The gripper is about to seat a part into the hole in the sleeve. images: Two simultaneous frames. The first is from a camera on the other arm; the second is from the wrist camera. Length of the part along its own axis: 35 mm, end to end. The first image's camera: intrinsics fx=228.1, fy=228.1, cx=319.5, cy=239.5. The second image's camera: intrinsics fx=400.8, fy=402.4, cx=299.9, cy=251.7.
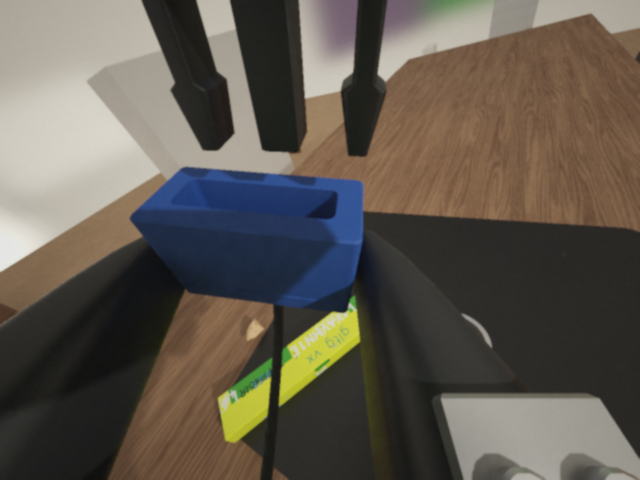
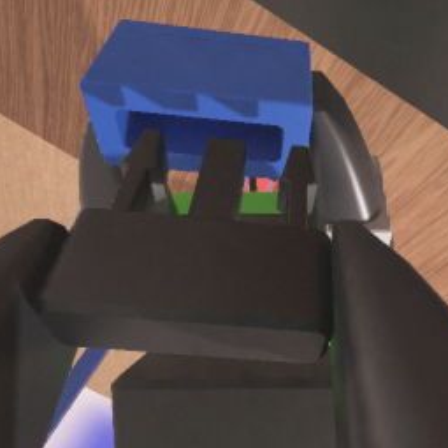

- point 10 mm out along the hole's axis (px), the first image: (243, 146)
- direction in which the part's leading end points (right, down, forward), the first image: [0.02, 0.69, 0.73]
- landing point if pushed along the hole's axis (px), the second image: (233, 124)
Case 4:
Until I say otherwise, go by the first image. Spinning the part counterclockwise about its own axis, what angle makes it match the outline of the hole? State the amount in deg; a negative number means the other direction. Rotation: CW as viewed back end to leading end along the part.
-0.3
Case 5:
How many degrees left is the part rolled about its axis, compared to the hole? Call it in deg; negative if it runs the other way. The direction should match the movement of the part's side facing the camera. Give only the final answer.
-0.3
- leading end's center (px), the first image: (286, 143)
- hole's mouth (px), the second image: (202, 137)
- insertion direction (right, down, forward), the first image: [-0.01, 0.68, 0.73]
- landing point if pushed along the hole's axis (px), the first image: (291, 189)
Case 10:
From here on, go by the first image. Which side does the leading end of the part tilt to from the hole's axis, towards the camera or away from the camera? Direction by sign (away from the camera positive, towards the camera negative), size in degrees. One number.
-0.7
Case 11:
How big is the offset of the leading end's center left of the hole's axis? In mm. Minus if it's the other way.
-7.0
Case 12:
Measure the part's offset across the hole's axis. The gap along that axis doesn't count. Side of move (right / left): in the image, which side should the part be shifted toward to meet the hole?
Left
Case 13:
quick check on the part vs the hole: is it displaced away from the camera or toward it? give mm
away from the camera, 1.2 mm
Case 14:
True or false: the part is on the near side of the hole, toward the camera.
False
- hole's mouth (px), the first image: (256, 197)
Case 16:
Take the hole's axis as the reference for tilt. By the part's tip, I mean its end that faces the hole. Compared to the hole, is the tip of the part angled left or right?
Right.
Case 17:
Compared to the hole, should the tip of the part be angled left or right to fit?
Left.
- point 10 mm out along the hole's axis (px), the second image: (193, 171)
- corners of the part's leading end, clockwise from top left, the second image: (143, 128), (309, 146), (303, 181), (152, 165)
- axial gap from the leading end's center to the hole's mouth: 9.3 mm
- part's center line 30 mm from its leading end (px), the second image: (195, 305)
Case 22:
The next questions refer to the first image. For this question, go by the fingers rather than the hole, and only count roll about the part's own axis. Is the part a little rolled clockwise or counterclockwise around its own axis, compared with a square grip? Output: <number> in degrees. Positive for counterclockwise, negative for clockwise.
-6.1
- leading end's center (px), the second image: (228, 156)
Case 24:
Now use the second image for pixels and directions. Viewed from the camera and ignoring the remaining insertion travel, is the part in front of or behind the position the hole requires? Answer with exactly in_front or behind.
in_front
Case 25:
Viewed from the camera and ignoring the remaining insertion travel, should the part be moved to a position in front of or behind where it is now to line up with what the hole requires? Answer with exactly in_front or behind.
behind
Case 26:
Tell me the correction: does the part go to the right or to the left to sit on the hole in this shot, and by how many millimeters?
To the left, 5.2 millimeters
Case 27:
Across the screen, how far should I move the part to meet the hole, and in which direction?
5.2 mm to the left
